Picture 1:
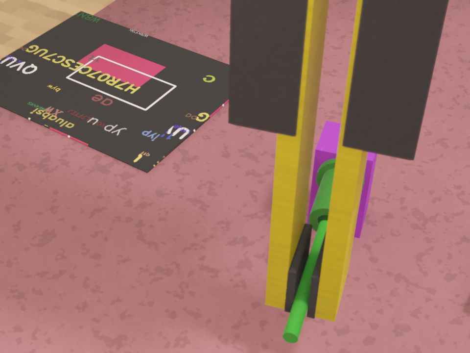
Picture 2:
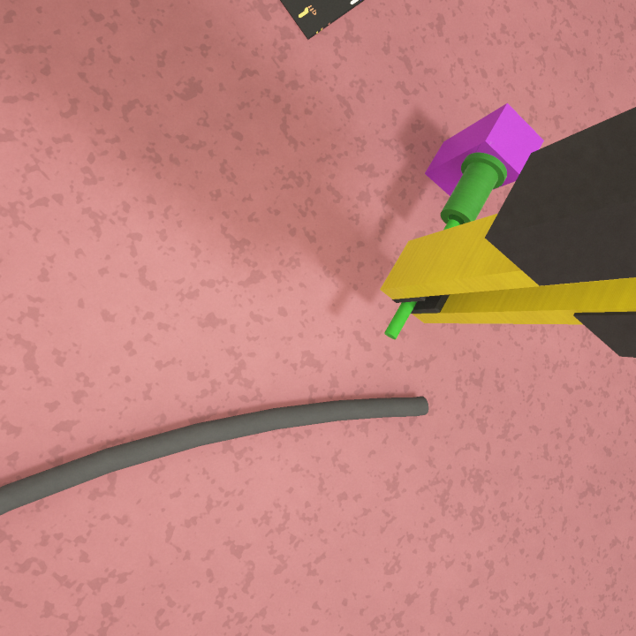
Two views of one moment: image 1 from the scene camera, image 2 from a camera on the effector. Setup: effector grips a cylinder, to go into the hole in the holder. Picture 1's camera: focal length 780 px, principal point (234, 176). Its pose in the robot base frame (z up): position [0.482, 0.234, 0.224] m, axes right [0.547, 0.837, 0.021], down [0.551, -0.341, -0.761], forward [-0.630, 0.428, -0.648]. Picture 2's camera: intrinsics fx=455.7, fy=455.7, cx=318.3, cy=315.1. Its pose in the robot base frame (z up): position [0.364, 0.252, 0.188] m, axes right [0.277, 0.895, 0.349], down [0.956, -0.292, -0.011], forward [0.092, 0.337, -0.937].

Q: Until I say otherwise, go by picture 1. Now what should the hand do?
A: It's lined up and straight, so guide it straight in.
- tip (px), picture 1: (325, 225)
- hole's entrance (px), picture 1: (326, 222)
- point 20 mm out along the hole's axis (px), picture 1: (311, 270)
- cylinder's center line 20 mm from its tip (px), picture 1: (310, 273)
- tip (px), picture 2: (454, 223)
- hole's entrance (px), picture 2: (455, 220)
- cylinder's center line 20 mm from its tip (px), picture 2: (425, 274)
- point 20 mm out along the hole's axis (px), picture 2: (426, 270)
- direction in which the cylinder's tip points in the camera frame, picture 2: [0.51, -0.84, 0.20]
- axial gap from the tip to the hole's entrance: 1.2 mm
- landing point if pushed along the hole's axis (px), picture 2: (455, 220)
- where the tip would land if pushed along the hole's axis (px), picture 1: (326, 222)
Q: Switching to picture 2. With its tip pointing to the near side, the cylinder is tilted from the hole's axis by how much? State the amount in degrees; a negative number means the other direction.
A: 0.0
